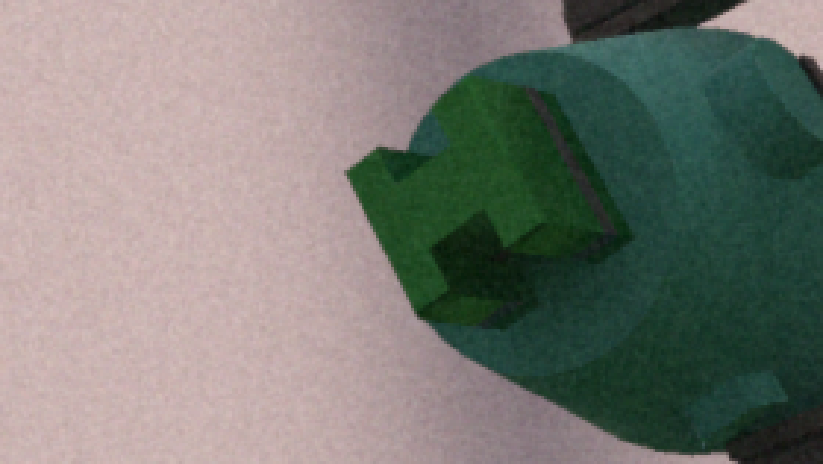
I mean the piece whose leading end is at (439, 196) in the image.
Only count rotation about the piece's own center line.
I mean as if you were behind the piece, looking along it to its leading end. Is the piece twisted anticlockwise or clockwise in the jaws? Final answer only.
clockwise

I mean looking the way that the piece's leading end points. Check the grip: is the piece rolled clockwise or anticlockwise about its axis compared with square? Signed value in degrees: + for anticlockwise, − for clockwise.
-9

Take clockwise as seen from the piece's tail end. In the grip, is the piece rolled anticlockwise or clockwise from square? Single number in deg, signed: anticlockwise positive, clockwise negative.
-9
